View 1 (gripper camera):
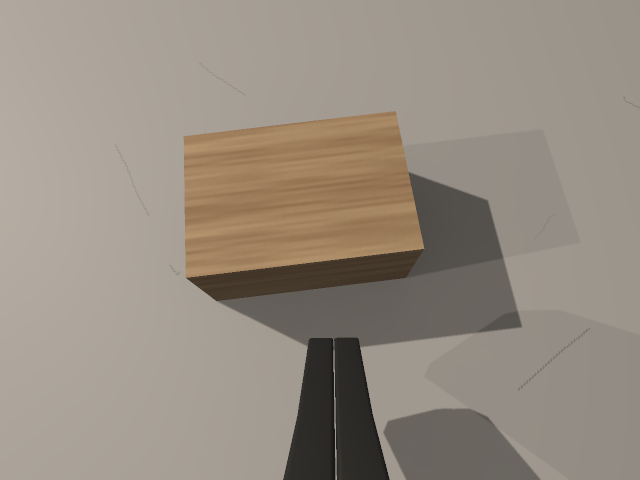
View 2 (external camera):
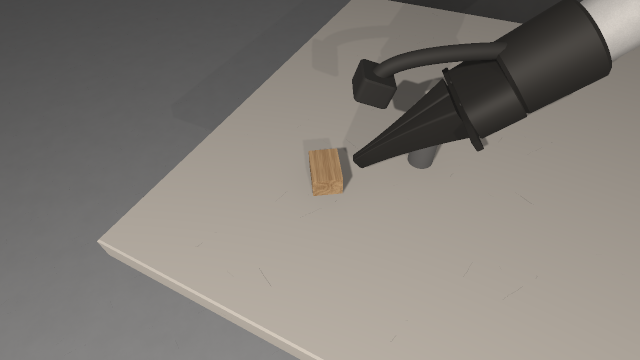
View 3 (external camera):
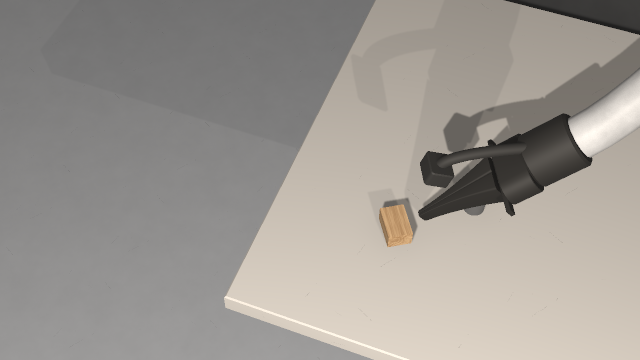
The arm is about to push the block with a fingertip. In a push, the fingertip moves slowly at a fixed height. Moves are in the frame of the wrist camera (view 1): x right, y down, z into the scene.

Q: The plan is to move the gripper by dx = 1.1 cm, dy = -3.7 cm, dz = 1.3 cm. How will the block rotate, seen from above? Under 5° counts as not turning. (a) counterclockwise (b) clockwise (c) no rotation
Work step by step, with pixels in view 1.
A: The push goes from (334, 362) to (384, 173).
In view 1, it goes mostly up.
The center of mass is at (301, 211). Projected to the push's height, it's at (298, 198).
The push's line passes right of the center of mass.
Pushing up, right of the center of mass, turns it counterclockwise.
Answer: a
